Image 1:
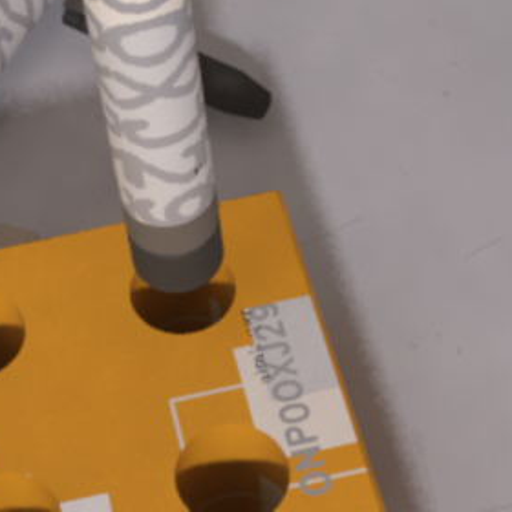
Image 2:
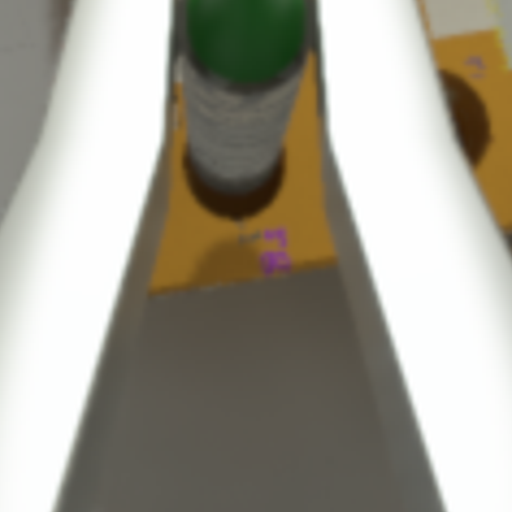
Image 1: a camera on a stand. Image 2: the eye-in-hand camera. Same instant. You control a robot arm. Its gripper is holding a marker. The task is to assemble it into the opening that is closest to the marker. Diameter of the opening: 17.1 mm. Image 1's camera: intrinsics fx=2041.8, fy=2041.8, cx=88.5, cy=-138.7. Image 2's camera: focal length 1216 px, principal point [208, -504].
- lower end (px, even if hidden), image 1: [178, 257]
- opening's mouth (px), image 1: [182, 289]
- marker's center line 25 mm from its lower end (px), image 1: [162, 159]
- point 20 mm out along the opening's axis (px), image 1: [173, 211]
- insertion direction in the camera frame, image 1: [0.10, 0.74, 0.66]
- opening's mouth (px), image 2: [234, 160]
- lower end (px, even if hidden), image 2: [233, 142]
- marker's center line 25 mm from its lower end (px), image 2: [236, 114]
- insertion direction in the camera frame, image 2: [0.03, 0.55, 0.83]
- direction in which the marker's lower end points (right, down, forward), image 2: [0.00, 0.59, 0.81]
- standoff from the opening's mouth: 0.011 m
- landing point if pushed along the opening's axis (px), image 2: [234, 149]
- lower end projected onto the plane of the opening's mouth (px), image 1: [183, 297]

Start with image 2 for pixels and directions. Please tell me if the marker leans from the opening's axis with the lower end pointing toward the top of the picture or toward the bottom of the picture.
down

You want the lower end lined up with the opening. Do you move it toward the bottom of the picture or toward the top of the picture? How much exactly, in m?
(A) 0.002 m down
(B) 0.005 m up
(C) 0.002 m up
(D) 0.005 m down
A

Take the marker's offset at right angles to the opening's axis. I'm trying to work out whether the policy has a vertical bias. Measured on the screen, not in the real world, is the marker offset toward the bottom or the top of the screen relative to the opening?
Top

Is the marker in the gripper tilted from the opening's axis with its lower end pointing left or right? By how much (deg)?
left, 1.4 deg

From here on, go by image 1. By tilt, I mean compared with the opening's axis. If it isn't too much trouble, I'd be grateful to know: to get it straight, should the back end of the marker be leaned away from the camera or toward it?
Away
